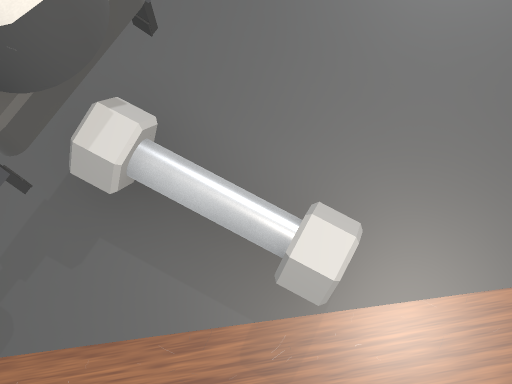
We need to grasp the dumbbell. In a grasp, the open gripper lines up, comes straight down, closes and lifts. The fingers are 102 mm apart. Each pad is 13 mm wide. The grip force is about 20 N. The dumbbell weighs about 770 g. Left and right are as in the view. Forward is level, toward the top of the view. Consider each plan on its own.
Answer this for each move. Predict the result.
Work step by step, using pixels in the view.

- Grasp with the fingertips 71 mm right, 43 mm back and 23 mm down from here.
Open fingertips: [163, 267] and [271, 119]
Their height above the table: 32 mm
Way in: clear.
The fingers overlap it by 2 mm from their tips.
They meet a corner or a slope.
That's too steep for friction to hold.
Answer: It slips out of the fingers as they lift.

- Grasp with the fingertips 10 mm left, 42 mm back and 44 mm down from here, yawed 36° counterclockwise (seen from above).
Open fingertips: [82, 114] and [77, 286]
Their height above the table: 11 mm
Way in: clear.
The fingers overlap it by 34 mm from their tips.
They meet a corner or a slope.
That's too steep for friction to hold.
Answer: It slips out as the fingers close.

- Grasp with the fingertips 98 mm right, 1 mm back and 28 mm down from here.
Open fingertips: [215, 192] and [317, 54]
Their height above the table: 27 mm
Way in: a finger hits the dumbbell at [221, 197].
Answer: A finger hits the dumbbell on the way in.

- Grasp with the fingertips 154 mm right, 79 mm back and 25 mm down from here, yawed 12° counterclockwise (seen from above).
Open fingertips: [335, 344] and [404, 173]
Their height above the table: 30 mm
Way in: clear.
Between the pads: nothing. They close 3 mm to the side of it.
Answer: The fingers miss it, and close on air.

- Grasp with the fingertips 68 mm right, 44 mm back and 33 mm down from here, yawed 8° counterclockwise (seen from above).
Open fingertips: [171, 278] and [255, 121]
Their height above the table: 22 mm
Way in: clear.
The fingers overlap it by 13 mm from their tips.
Width at the pads: 23 mm
Once gripped, the pads press on it head-on.
Weight: about 770 g
Center of mass: [214, 197], 0 mm horizontally from the middle of where it's gripped
The pads can hold that.
Answer: It's held firmly, and lifts cleanly.
